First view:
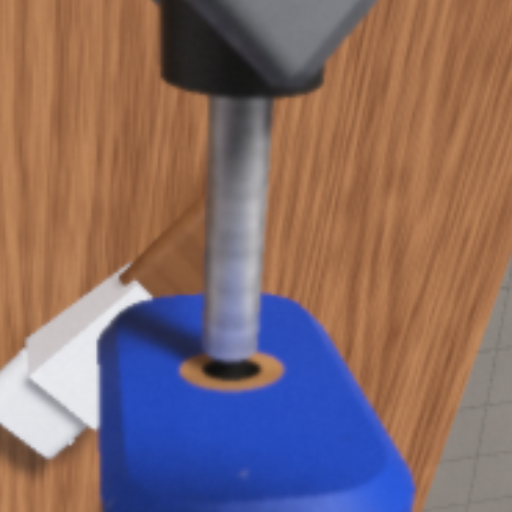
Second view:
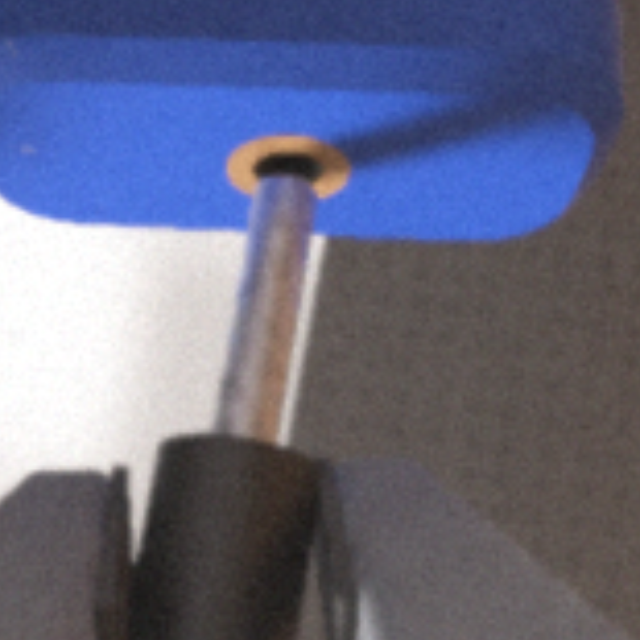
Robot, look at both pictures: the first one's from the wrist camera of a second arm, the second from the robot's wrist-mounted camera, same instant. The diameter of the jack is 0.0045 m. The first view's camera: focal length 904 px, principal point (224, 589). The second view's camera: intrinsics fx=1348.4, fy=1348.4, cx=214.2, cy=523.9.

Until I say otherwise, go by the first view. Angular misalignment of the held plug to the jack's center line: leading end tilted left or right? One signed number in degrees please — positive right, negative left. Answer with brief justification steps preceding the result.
Leading end at (229, 354)
10 mm back along its center line: (235, 214)
If it were straight, that would be at (227, 208)
The difference has a component of 8.2 px right
At about 15.15 px/mm, that's 8.2 / 15.15 = 0.5 mm
Its tail end leans asin(0.5 / 10) = 3° that way, so its leading end points left
Answer: -3
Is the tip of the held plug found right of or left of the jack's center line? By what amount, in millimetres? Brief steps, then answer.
Leading end at (229, 354), jack at (231, 369)
Gap along the axis ≈ 1.2 mm
Pushed straight in, it lands at (229, 369)
Its miss has a component of 2.5 px left
Scale that way ≈ 13.57 px/mm
Offset = 2.5 / 13.57 = 0.2 mm
Answer: Left, 0.2 mm
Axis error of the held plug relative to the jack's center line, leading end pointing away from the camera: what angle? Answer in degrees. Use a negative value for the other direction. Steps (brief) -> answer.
If it were straight, the held plug would be seen about 69° from end-on
It's seen about 62° from end-on
Its tail end leans 69 - 62 = 7° towards the camera, so its leading end points away from the camera
Answer: +7
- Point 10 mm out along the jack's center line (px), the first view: (230, 227)
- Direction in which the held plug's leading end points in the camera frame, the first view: [-0.04, 0.74, 0.67]
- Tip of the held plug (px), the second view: (288, 185)
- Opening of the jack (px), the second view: (288, 170)
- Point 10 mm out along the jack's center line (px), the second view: (282, 317)
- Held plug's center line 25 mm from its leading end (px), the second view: (219, 579)
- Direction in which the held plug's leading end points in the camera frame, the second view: [0.17, -0.95, 0.25]
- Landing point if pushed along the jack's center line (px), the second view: (288, 168)
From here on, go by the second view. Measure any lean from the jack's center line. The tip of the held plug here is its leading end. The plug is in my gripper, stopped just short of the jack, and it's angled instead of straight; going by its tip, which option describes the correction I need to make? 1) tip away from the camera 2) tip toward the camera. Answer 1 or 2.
1
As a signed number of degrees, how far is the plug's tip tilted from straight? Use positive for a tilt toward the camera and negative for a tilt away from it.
+2°
